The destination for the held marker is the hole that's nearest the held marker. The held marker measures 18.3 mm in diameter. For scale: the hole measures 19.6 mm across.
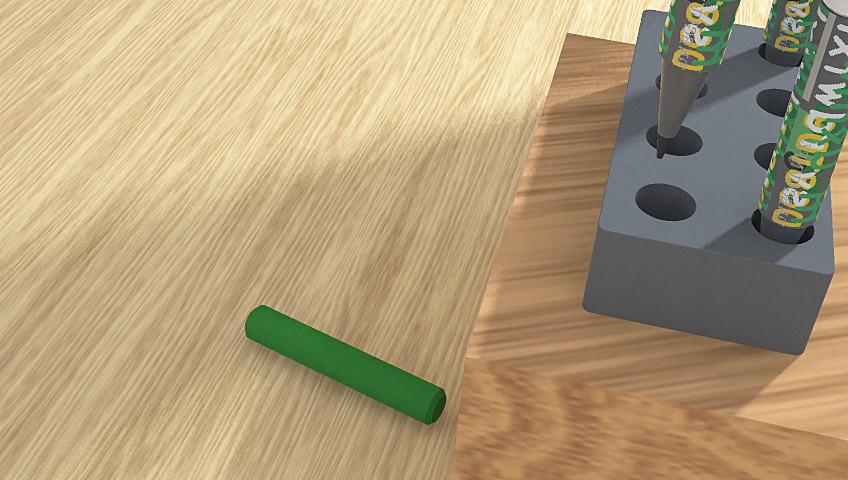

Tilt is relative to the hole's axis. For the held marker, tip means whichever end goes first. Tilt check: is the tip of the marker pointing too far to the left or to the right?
left
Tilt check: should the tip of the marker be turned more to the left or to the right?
right
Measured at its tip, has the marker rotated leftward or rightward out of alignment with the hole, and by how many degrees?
Leftward, 3°
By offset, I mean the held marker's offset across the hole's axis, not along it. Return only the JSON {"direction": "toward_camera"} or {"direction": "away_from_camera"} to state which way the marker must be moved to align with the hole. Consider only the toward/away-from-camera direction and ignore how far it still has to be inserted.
{"direction": "away_from_camera"}
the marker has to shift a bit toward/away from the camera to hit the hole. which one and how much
away, 3 mm
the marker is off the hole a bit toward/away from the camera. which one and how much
toward, 3 mm
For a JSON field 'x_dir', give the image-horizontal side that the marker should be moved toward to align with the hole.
right
